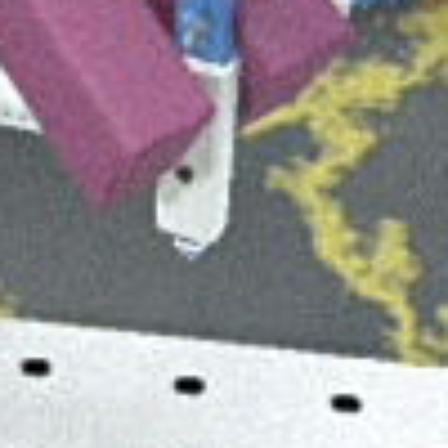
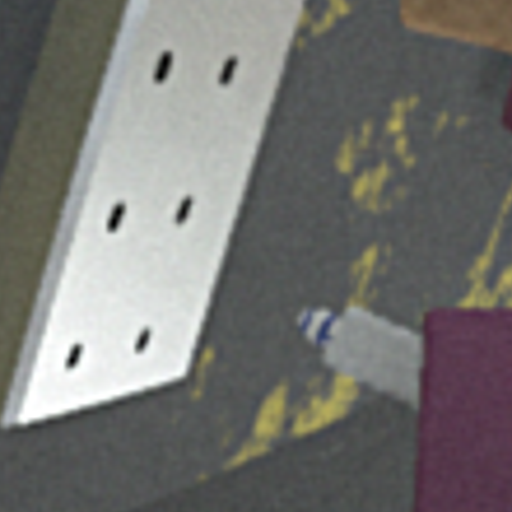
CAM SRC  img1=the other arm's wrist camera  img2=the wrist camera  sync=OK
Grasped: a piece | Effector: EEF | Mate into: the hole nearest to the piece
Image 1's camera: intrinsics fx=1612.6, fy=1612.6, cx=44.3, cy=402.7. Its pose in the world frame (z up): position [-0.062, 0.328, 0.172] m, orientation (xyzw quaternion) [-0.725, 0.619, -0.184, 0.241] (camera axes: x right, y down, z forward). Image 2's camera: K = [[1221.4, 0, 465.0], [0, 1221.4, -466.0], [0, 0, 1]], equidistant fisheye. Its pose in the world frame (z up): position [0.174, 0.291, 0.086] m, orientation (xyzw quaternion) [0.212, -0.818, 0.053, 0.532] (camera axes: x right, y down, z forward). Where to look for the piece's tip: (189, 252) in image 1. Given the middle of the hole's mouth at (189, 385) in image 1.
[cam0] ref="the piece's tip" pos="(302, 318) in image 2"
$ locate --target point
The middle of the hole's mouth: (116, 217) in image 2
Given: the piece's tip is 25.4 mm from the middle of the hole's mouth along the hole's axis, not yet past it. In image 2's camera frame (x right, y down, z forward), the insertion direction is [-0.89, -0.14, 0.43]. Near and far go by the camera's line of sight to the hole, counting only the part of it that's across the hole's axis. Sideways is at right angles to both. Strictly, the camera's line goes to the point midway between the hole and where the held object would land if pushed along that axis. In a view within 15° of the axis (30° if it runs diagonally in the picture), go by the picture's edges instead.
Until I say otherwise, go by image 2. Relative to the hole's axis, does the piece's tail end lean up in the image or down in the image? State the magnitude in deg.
1° down
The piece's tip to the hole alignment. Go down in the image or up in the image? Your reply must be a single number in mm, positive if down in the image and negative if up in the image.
-1
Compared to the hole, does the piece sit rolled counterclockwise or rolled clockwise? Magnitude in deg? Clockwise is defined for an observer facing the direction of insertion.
Can't tell exactly from this view: somewhere between 35° clockwise and 7° counterclockwise. A closer look or another angle would help.
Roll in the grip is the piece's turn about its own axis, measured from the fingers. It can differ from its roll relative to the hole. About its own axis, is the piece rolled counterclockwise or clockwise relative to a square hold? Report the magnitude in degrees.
Hard to tell from this view: somewhere between 3° clockwise and 38° counterclockwise. I'd look again from closer, or from another side.
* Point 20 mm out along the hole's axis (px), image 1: (196, 281)
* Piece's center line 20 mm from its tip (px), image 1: (197, 116)
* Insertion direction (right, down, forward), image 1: [0.03, 0.58, 0.82]
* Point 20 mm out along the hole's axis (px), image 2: (261, 291)
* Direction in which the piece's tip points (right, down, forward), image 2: [-0.88, -0.12, 0.46]
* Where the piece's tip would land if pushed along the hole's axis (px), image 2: (115, 224)
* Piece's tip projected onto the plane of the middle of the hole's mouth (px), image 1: (180, 386)
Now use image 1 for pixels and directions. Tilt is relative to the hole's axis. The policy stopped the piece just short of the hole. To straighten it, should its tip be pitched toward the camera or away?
Its tip should be pitched away from the camera.
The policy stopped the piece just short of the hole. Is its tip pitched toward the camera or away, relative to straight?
Its tip is pitched toward the camera.
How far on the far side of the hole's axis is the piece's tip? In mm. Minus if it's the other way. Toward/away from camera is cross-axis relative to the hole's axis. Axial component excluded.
0
